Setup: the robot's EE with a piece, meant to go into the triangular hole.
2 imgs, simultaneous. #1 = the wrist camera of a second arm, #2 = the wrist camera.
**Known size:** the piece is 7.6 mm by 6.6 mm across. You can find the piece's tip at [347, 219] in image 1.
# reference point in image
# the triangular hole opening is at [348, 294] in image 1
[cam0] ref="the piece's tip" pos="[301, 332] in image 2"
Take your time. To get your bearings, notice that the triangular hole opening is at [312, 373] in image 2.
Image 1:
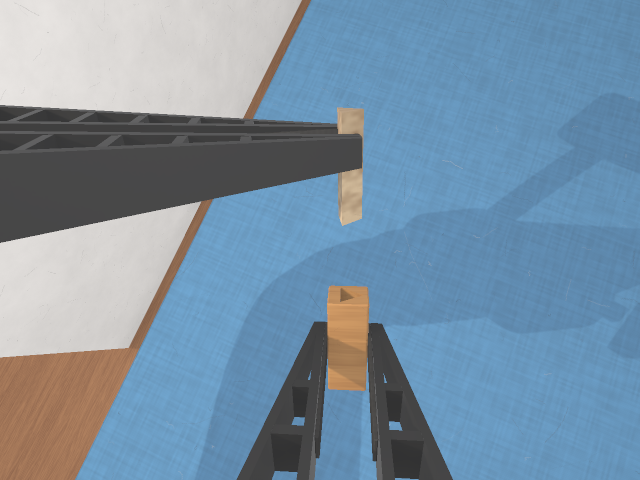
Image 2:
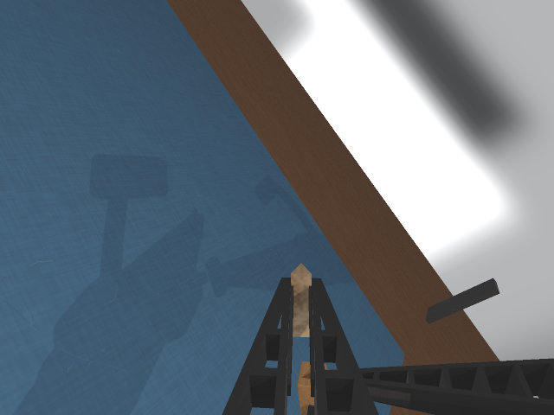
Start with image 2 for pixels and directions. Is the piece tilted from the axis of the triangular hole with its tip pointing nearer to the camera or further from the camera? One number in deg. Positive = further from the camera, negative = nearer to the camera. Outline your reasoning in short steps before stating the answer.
If it were straight, the piece would be seen about 45° from end-on
It's seen about 43° from end-on
Its rear end leans 45 - 43 = 2° nearer to the camera, so its tip points further from the camera
So: 2
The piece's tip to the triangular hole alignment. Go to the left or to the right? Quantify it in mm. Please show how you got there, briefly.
Tip at [301, 332], triangular hole at [312, 373]
Gap along the axis ≈ 24.8 mm
Pushed straight in, it lands at [305, 374]
Its miss has a component of 6.3 px to the left
Scale that way ≈ 2.24 px/mm
Offset = 6.3 / 2.24 = 2.8 mm
So: 2.8 mm right
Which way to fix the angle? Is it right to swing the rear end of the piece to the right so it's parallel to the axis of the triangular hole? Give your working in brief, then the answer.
Tip at [301, 332]
30 mm back along its center line: [301, 274]
If it were straight, that would be at [294, 273]
The difference has a component of 6.8 px to the right
At about 2.64 px/mm, that's 6.8 / 2.64 = 2.6 mm
Its rear end leans asin(2.6 / 30) = 5° that way, so its tip points to the left
So: No
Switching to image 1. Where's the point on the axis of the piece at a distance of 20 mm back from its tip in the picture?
[347, 155]
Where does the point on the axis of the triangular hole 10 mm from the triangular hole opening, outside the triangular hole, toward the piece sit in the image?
[348, 267]
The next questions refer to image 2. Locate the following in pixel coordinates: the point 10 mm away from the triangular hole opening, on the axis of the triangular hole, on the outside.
[310, 357]
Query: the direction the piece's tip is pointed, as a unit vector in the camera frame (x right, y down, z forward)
[0.03, 0.89, 0.45]
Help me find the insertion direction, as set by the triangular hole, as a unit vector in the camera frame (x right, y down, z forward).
[0.12, 0.90, 0.42]
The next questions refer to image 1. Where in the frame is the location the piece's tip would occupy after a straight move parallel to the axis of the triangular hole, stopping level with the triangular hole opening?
[346, 290]
